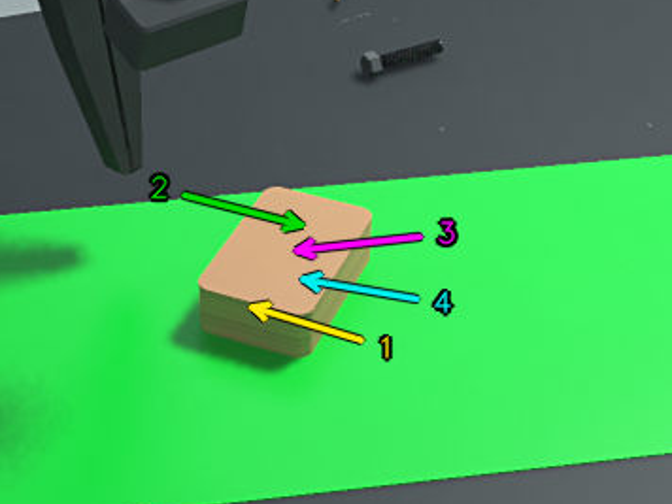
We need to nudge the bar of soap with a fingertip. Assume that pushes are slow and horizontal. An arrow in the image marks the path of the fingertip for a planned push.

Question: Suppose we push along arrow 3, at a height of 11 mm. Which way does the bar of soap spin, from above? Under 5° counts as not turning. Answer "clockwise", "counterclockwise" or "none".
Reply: counterclockwise
